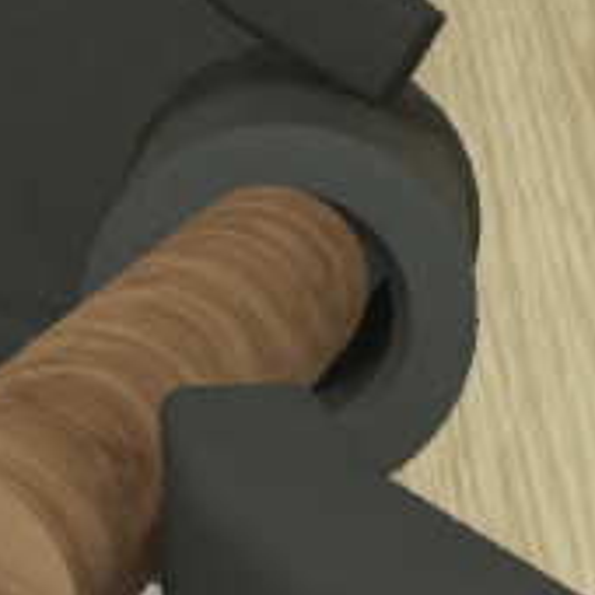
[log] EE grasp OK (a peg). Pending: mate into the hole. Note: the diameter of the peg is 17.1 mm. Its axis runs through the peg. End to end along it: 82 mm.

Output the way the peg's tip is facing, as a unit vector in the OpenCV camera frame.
[0.35, -0.34, 0.87]
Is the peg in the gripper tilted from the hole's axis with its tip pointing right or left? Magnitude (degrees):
10° right
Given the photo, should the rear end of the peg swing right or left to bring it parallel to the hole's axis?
right
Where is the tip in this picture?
(269, 283)
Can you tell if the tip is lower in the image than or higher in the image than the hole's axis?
higher
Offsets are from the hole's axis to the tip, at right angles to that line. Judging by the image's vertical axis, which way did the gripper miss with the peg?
Up
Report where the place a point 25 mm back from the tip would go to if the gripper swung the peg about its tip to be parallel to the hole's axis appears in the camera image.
(253, 359)
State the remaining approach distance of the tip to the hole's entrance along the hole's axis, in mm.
Unclear from nearly end-on: probably 0 to 22 mm. A side view would settle it.
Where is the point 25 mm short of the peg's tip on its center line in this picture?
(195, 355)
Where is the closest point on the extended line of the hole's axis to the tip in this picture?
(270, 352)
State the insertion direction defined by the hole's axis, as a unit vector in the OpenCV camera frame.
[0.18, -0.36, 0.92]
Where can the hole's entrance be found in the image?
(276, 322)
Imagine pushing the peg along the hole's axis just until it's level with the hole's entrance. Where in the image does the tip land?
(275, 256)
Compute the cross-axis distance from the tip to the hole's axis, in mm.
6.2
